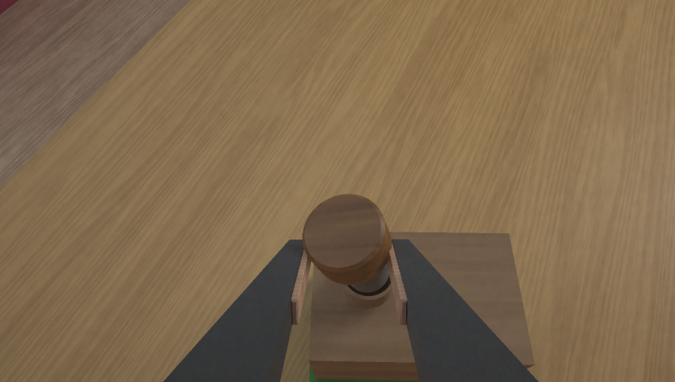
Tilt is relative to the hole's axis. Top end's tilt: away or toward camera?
toward

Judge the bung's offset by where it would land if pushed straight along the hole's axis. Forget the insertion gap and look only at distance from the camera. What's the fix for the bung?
Move it away from the camera.

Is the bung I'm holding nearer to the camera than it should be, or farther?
It's nearer than it should be.

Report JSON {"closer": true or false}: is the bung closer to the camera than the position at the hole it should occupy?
{"closer": true}

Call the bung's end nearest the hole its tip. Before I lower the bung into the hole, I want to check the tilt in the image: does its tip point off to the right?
Yes

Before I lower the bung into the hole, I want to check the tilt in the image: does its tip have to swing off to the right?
No
